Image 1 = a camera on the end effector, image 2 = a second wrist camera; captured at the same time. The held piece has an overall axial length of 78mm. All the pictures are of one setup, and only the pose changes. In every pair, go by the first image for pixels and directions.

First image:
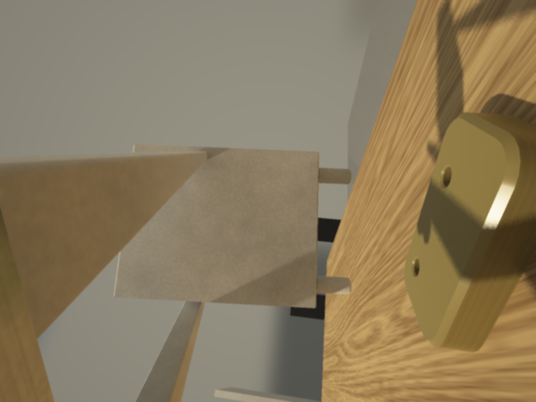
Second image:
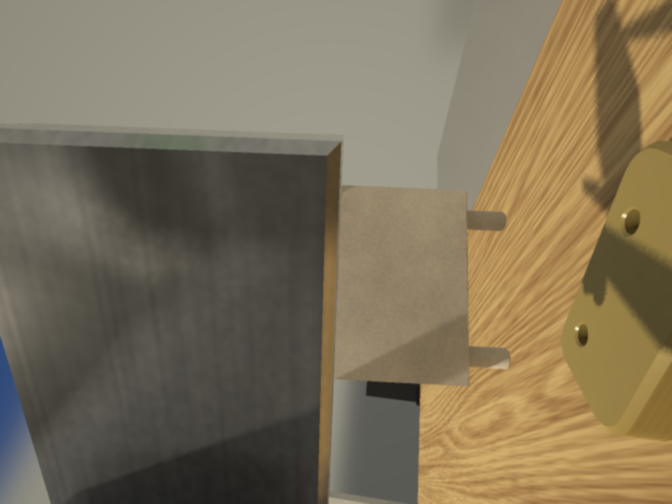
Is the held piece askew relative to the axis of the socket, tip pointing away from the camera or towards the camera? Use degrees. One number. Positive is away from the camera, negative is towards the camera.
5
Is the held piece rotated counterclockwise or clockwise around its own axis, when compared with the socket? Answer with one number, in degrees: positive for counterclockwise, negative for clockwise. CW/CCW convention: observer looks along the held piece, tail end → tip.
39
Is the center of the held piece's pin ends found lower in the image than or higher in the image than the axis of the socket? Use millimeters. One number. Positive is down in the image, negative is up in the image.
4.1
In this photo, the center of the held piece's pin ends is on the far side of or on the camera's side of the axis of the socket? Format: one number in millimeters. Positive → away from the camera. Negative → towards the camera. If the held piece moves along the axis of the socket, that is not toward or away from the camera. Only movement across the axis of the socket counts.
-5.5
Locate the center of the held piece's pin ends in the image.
(349, 229)
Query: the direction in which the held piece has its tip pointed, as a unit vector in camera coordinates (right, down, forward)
[1.00, 0.05, -0.02]

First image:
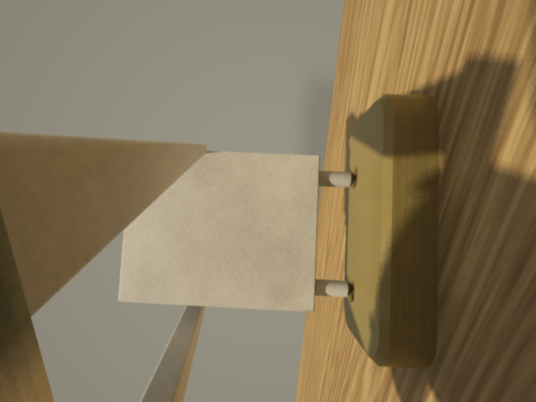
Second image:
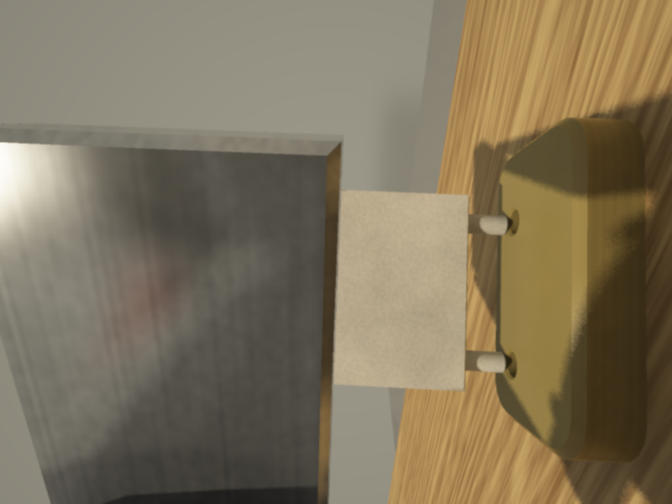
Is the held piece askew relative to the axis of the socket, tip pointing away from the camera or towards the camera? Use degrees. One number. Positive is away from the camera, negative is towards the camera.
0
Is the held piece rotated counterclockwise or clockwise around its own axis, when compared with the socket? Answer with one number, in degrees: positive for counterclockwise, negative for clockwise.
0
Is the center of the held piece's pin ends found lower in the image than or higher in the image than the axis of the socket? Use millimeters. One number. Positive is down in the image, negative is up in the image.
0.3
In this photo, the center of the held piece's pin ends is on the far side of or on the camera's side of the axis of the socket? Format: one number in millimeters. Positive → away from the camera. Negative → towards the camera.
4.4
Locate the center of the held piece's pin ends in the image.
(349, 233)
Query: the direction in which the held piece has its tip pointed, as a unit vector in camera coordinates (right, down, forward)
[1.00, 0.05, -0.02]

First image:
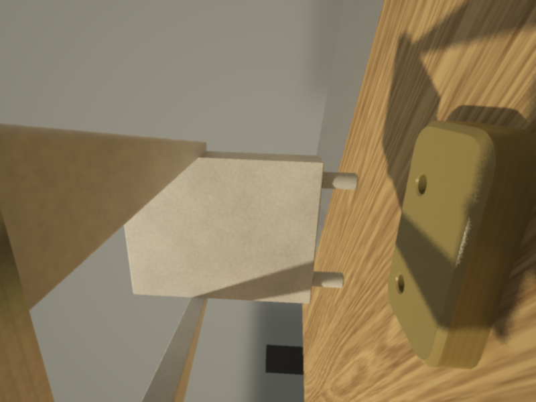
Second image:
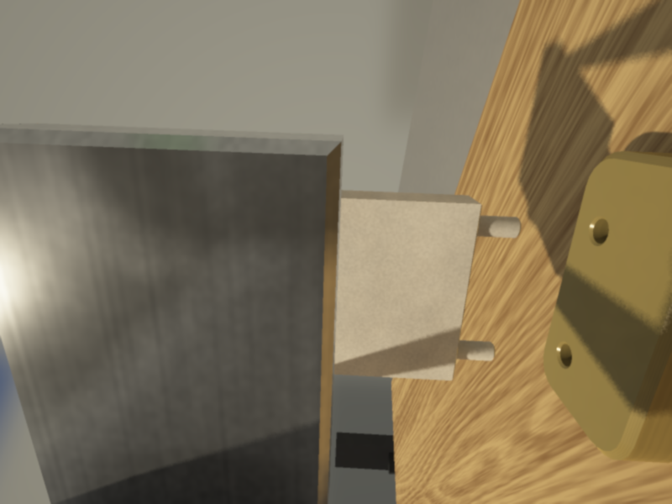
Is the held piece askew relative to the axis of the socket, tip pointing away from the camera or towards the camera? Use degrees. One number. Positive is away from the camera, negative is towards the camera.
0
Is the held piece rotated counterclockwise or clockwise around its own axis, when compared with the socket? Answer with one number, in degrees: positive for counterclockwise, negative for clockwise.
0
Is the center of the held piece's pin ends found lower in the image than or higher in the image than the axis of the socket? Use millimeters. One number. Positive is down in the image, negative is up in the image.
0.0
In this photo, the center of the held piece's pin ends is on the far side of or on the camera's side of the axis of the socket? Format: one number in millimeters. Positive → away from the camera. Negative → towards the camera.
0.0
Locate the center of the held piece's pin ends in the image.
(349, 233)
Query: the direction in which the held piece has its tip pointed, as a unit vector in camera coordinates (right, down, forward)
[1.00, 0.05, -0.02]

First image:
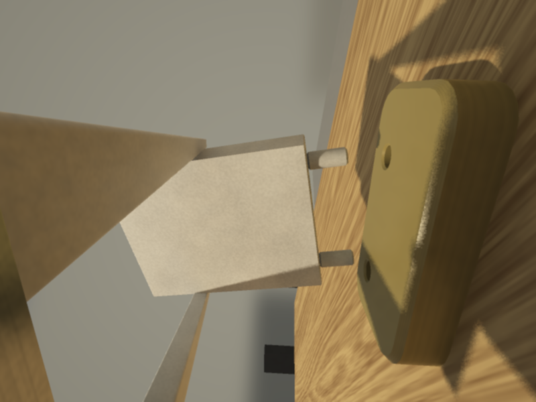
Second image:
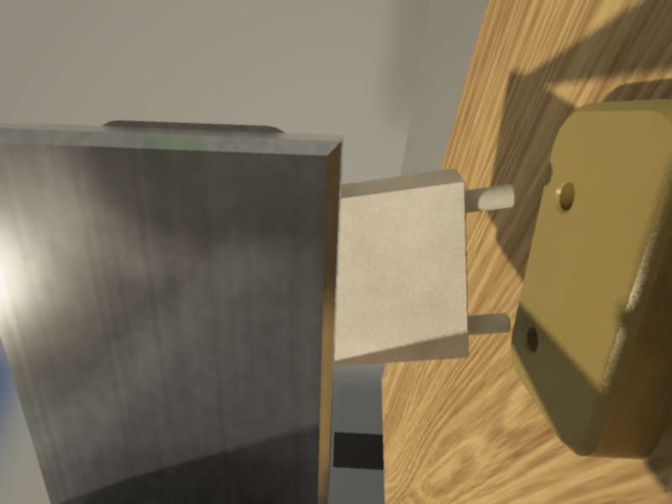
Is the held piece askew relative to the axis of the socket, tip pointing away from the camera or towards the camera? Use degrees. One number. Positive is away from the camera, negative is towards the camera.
-8
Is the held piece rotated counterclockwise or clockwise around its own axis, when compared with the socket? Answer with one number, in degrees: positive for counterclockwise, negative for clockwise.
-8
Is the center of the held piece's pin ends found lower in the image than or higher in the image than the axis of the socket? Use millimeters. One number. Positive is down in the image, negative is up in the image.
-1.8
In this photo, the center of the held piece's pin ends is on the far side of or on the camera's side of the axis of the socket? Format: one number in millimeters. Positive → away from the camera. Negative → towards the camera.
5.2
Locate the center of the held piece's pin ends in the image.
(350, 210)
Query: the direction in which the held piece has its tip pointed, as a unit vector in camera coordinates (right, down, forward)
[0.98, -0.11, -0.16]

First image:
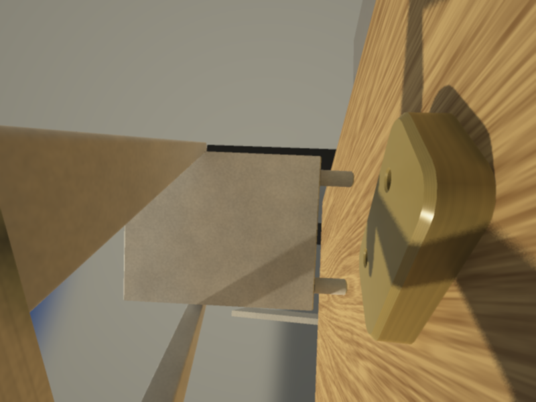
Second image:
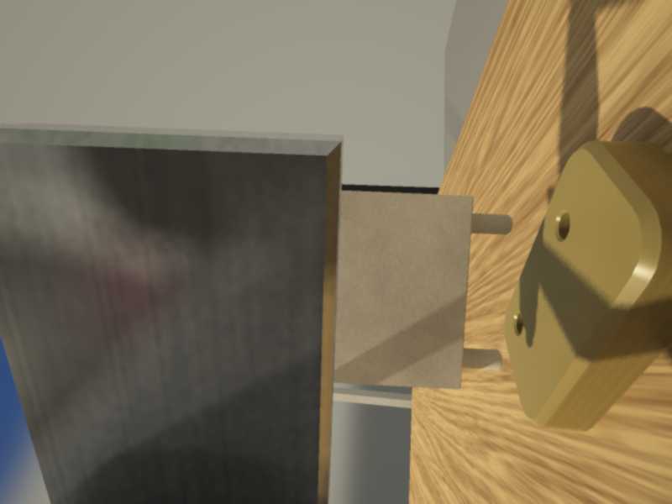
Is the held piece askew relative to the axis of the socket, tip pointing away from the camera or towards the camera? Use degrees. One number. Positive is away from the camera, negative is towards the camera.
5
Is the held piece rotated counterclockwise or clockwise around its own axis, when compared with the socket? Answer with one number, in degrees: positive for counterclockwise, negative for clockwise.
38
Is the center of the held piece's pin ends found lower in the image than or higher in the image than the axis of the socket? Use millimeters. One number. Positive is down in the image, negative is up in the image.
4.2
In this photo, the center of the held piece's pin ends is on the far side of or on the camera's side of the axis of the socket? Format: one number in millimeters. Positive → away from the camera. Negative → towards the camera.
0.4
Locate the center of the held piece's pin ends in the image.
(349, 233)
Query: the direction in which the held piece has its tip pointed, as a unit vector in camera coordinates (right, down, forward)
[1.00, 0.05, -0.02]
